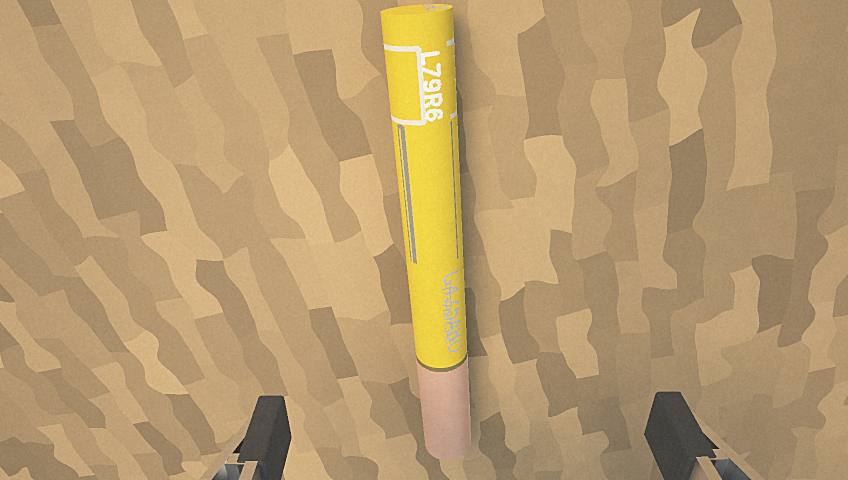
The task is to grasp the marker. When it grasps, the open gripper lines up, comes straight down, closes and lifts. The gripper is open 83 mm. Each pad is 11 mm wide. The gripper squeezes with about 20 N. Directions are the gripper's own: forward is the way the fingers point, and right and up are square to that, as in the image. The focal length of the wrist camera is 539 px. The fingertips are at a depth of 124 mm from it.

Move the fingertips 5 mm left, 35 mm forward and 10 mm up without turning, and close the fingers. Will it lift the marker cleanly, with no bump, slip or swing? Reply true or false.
false

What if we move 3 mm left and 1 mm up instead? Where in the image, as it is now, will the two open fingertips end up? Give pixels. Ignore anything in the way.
(274, 413) and (635, 409)

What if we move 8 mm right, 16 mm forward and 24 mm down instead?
(339, 432) and (638, 429)

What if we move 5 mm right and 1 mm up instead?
(311, 413) and (673, 410)
